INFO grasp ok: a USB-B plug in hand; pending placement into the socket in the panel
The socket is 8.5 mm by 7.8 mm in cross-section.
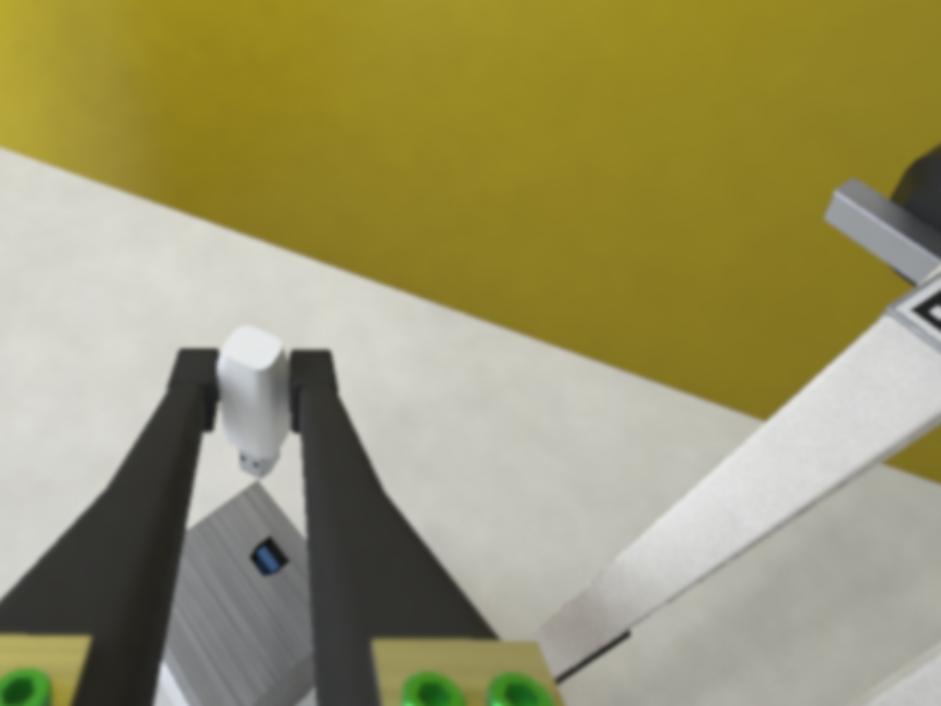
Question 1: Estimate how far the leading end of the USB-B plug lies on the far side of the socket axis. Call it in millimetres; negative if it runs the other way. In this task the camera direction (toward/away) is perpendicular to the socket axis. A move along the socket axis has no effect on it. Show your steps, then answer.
Tip at [257, 463], socket at [268, 557]
Gap along the axis ≈ 29.7 mm
Pushed straight in, it lands at [260, 524]
Its miss has a component of 33.4 px away from the camera
Scale that way ≈ 3.9 px/mm
Offset = 33.4 / 3.9 = 8.6 mm
Answer: +8.6
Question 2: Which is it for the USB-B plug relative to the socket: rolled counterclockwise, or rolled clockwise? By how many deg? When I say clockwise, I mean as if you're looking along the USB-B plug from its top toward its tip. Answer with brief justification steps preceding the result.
Across its tip, its midline runs from [243, 455] to [272, 470]
Matched to the socket, that would run from [248, 451] to [268, 475]
So it's rolled about 23° counterclockwise
Answer: counterclockwise, 23 degrees
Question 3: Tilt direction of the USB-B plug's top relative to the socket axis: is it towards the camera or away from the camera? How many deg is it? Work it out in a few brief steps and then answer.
If it were straight, the USB-B plug would be seen about 31° from end-on
It's seen about 33° from end-on
Its top leans 33 - 31 = 2° away from the camera, so its tip points towards the camera
Answer: away, 2 degrees
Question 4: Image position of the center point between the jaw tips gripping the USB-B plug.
[255, 371]
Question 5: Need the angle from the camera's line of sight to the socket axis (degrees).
24 degrees
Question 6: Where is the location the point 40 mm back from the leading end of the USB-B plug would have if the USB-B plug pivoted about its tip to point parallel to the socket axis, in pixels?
[254, 355]
